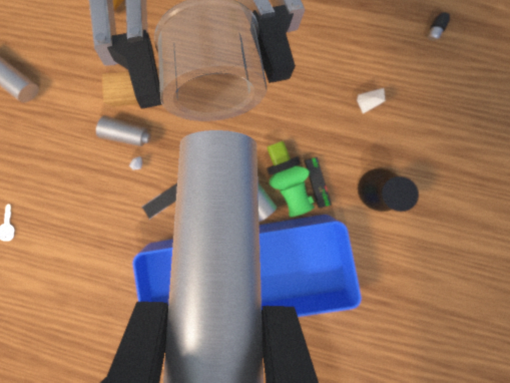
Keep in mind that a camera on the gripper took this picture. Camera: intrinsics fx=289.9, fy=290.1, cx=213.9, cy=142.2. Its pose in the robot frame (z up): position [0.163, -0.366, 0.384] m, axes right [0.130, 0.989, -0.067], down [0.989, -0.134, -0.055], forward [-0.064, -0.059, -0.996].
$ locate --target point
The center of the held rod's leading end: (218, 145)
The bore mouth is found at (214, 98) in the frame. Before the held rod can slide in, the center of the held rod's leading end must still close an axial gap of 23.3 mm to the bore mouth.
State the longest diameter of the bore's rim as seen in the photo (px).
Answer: 74

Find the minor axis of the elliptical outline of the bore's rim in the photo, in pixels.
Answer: 38

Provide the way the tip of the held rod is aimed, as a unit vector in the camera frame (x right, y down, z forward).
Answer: [0.02, -0.93, 0.36]

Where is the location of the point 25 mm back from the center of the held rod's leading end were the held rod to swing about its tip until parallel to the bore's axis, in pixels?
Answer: (225, 208)

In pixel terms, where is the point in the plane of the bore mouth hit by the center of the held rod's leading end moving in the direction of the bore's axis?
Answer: (212, 94)

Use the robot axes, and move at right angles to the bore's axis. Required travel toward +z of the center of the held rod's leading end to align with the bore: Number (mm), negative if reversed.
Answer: -3

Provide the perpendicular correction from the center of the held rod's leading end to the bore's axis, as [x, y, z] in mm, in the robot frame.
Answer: [0.9, 0.4, -2.7]

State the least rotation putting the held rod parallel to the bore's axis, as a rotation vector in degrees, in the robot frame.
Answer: [-2, 0, 7]

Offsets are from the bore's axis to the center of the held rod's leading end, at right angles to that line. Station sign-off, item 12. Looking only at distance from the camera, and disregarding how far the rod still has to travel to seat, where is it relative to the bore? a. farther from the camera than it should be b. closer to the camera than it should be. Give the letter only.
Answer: b

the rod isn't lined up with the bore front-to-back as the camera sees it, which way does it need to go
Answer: back, away from the camera

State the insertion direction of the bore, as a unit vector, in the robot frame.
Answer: [-0.95, 0.00, -0.31]

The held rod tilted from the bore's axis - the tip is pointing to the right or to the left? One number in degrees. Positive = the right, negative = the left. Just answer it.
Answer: +7
